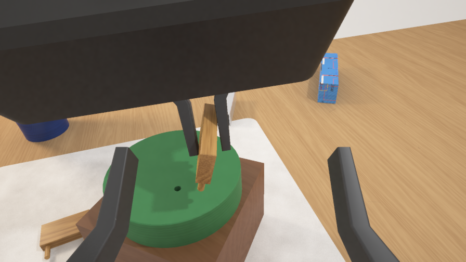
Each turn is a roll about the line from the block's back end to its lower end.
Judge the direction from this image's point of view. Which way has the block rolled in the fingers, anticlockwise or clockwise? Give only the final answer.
Clockwise
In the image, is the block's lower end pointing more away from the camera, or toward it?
Away
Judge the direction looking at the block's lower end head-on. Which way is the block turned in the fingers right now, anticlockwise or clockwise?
Anticlockwise
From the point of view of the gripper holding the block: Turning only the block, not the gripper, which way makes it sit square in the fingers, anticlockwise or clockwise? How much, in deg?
7° anticlockwise
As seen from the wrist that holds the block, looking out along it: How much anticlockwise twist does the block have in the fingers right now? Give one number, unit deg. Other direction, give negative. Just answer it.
-7
